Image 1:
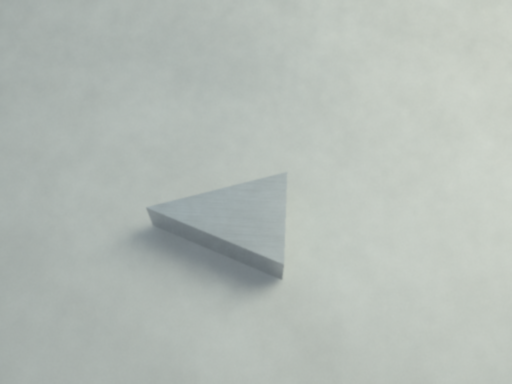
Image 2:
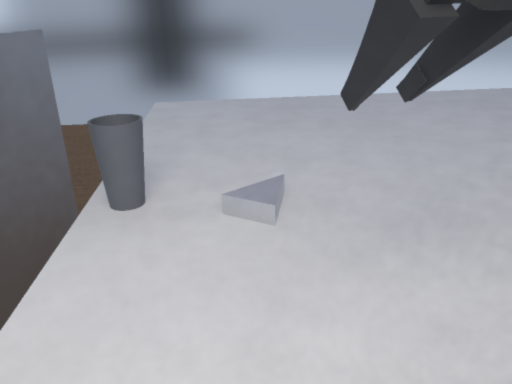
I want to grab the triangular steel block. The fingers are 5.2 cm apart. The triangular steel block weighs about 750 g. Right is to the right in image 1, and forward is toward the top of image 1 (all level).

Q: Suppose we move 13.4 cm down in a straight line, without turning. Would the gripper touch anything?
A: No
